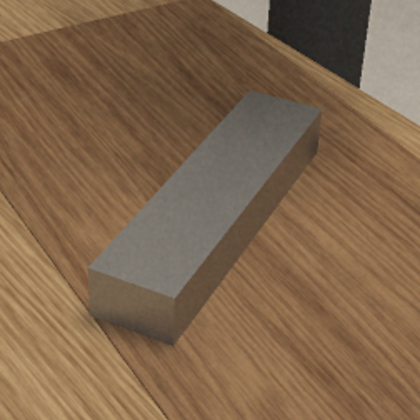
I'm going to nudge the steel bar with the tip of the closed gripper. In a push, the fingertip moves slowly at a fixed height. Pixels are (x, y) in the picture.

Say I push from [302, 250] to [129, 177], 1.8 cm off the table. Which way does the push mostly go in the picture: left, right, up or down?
left

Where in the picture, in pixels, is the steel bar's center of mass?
[216, 203]

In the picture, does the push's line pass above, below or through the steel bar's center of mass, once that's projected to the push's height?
Below it

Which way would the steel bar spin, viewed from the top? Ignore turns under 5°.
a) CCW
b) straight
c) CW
c
